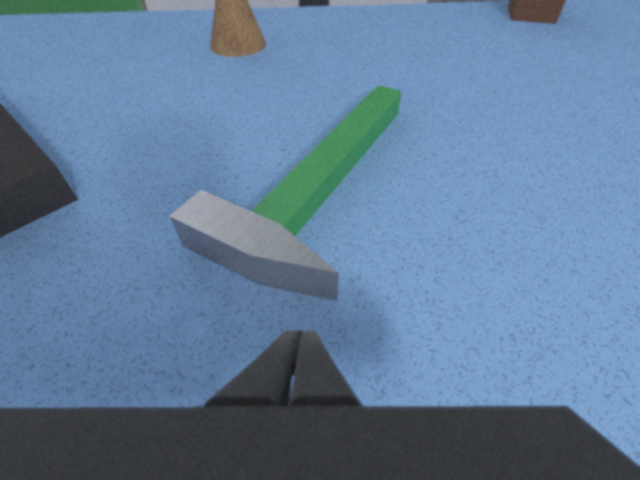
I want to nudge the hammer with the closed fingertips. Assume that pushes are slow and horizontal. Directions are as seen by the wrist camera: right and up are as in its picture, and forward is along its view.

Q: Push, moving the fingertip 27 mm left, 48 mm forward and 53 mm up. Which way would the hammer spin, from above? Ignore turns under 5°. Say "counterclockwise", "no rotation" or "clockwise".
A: counterclockwise

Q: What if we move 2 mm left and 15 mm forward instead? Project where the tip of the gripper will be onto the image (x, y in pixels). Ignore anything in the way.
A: (298, 326)
